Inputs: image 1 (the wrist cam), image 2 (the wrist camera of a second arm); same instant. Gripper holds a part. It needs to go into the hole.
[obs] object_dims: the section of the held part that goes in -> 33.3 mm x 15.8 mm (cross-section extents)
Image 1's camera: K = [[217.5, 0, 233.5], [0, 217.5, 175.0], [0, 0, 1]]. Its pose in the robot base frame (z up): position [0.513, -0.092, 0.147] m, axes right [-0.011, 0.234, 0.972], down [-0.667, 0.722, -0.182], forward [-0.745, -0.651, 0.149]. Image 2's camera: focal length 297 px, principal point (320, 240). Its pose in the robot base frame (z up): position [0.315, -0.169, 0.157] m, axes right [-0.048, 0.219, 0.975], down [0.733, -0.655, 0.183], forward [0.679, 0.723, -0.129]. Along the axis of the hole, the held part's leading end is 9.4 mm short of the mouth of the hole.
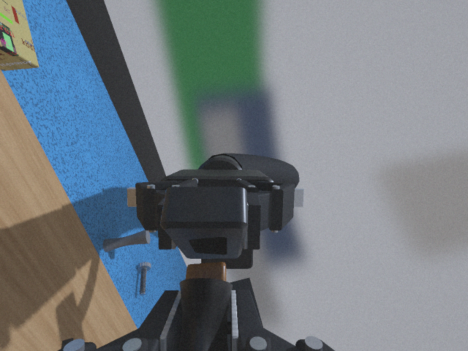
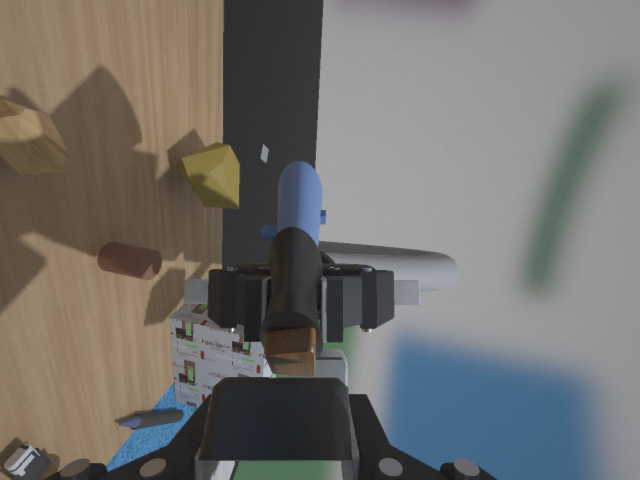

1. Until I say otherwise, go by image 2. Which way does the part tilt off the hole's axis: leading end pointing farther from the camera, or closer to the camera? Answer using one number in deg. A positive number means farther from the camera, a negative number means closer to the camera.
0
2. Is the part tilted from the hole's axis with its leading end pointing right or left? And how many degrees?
0°
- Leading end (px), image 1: (208, 268)
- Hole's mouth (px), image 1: (209, 247)
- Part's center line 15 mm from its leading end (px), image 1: (206, 308)
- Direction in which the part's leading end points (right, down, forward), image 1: [-0.01, -0.85, 0.52]
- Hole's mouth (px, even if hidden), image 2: (289, 397)
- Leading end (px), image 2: (291, 365)
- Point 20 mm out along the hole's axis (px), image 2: (293, 334)
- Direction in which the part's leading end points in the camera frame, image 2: [0.00, 0.80, -0.60]
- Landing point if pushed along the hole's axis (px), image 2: (289, 397)
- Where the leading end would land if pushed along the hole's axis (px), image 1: (209, 247)
